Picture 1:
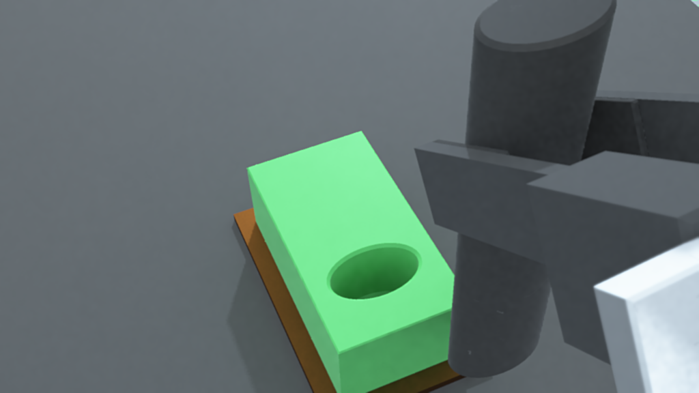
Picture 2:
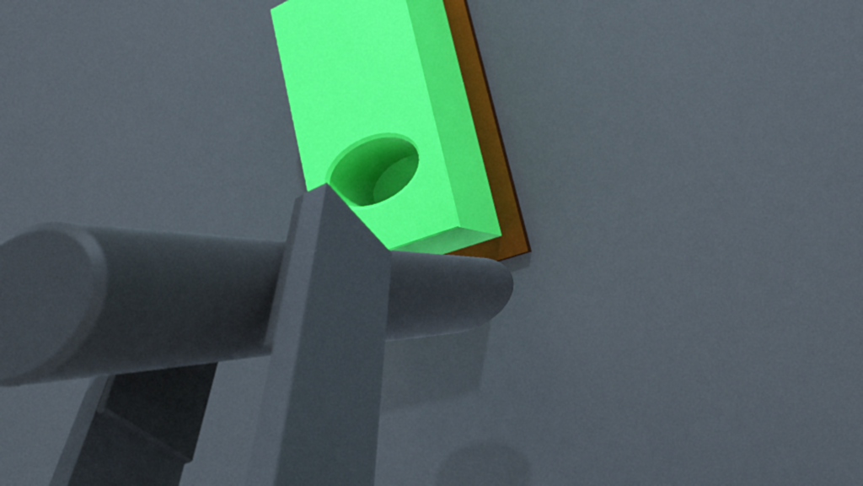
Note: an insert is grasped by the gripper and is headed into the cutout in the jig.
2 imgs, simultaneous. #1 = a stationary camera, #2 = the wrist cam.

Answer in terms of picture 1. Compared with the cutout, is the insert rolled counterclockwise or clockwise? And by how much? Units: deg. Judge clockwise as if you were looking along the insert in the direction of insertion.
counterclockwise, 4°

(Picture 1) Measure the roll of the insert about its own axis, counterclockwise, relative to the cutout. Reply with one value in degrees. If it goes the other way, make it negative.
4

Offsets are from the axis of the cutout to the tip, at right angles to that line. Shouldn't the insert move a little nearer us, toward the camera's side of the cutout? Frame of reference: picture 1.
No

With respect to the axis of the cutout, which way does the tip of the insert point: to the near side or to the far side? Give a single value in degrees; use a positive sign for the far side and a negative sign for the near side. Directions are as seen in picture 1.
1

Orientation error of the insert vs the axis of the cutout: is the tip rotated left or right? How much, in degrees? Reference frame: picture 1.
right, 1°

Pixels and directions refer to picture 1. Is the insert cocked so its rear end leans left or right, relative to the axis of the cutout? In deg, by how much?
left, 1°
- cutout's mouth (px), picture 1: (374,270)
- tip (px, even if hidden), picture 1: (493,347)
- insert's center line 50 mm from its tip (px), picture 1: (510,238)
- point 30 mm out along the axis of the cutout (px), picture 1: (374,207)
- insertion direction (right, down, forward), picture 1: [0.03, 0.66, 0.75]
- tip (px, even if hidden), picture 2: (463,295)
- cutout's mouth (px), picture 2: (371,171)
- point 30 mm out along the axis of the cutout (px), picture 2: (304,152)
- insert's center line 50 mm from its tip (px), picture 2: (349,298)
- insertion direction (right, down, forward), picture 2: [0.45, 0.07, 0.89]
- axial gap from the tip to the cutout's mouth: 1.9 mm
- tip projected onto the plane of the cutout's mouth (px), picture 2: (466,295)
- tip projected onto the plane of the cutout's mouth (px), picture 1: (493,350)

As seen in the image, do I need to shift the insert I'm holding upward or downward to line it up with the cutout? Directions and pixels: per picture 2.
upward

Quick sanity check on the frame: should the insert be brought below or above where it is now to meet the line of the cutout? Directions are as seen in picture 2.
Above
